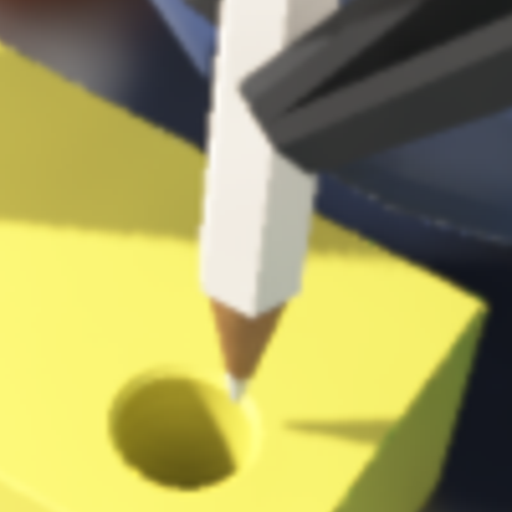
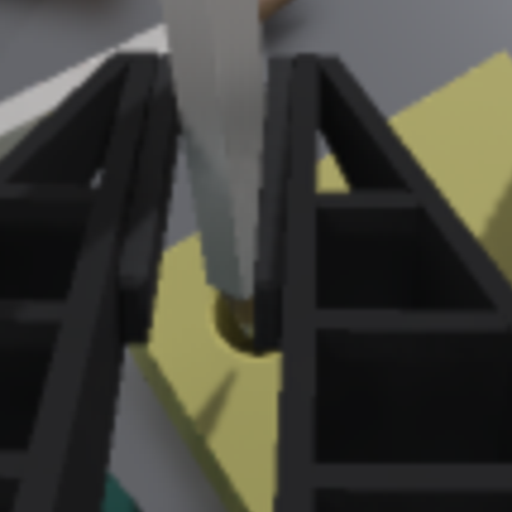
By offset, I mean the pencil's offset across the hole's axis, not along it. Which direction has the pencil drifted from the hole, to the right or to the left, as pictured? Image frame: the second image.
It has drifted to the left.
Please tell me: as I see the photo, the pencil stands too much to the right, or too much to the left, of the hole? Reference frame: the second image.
Too much to the left
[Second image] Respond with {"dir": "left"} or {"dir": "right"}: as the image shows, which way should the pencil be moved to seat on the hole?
{"dir": "right"}
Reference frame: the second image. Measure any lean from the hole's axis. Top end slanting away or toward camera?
away
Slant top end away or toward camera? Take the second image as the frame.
toward
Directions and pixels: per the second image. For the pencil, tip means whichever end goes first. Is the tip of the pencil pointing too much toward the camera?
Yes
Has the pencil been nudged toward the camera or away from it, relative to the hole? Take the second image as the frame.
Toward it
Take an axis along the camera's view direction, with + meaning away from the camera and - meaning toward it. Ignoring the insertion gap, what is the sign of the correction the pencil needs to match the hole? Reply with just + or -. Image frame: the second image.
+
